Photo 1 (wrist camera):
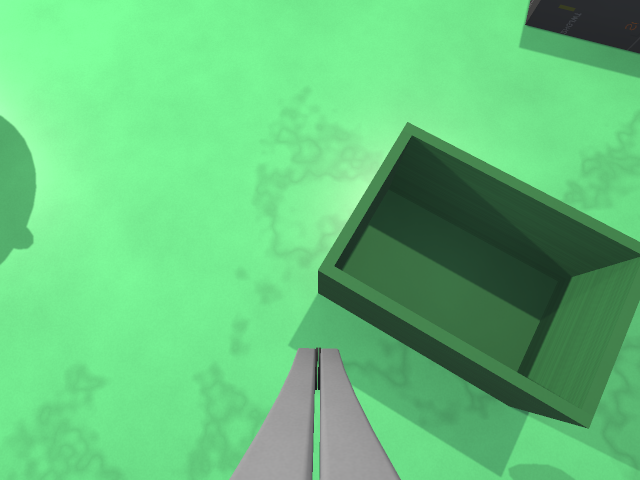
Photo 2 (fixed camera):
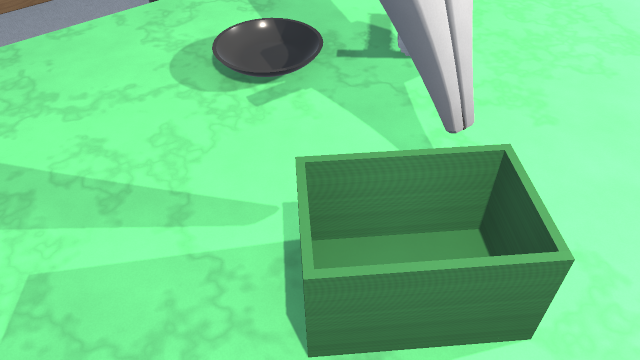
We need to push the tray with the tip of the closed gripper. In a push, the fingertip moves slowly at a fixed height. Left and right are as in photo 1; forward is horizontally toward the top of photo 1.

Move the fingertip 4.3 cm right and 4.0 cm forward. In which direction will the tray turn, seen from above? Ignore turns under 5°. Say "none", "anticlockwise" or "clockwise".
clockwise
